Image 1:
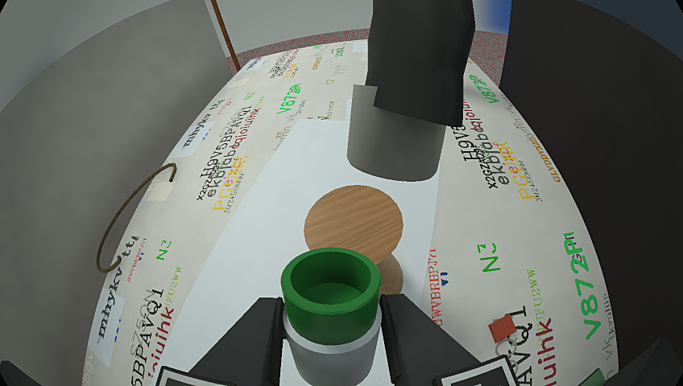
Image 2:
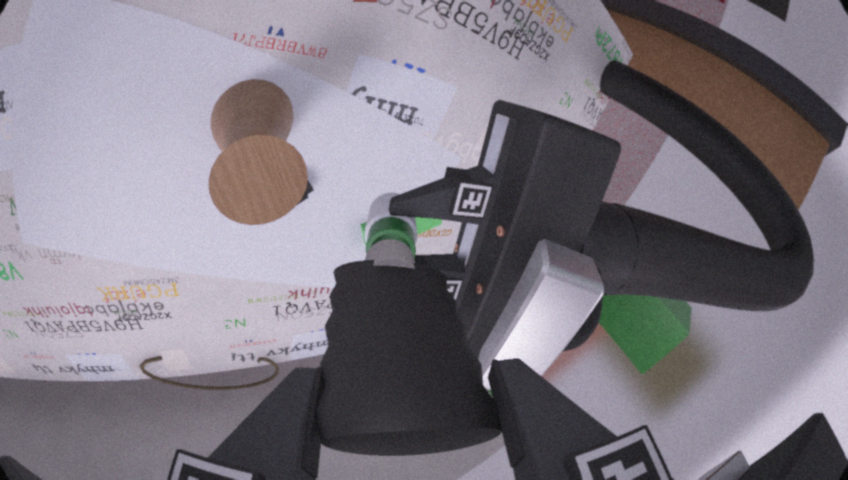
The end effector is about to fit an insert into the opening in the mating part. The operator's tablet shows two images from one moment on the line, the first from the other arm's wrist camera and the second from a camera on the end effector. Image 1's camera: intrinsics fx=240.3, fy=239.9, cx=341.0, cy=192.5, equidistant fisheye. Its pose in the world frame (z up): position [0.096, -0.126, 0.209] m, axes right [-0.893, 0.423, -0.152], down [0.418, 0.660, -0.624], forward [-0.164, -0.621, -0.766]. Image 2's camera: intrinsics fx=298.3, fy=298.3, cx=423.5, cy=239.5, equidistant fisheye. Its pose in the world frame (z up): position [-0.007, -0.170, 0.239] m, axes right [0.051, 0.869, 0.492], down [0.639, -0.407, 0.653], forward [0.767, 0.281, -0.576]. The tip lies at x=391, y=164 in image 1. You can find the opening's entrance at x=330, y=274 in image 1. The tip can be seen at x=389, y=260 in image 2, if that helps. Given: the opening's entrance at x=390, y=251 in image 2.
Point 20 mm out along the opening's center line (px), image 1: x=328, y=191
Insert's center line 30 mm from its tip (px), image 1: x=410, y=6
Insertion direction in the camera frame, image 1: [0.00, 0.93, 0.38]
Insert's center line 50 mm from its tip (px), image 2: x=404, y=374
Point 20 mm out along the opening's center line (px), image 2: x=390, y=279
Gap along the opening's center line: 24.6 mm
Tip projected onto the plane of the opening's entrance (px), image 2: x=390, y=227
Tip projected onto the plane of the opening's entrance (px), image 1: x=381, y=267
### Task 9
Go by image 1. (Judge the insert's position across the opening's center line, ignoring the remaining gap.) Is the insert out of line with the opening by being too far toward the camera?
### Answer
No
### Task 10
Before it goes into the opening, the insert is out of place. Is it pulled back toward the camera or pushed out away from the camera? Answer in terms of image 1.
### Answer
Pushed out
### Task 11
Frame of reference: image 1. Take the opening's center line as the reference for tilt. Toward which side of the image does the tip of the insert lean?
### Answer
Left
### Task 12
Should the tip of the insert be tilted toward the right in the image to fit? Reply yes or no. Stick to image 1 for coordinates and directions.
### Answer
yes
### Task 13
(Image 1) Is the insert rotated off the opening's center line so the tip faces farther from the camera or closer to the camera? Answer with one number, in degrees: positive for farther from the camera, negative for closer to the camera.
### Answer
3
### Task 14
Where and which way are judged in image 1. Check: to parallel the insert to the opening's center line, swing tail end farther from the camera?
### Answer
Yes
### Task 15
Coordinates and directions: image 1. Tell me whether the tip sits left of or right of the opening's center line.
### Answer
Right
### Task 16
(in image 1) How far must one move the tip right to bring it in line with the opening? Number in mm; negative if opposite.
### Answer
-11.6
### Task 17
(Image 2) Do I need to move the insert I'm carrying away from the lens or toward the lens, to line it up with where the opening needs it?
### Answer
I need to move it away from the lens.
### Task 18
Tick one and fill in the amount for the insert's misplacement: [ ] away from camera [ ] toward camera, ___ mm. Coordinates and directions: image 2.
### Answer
Toward camera, 12.1 mm
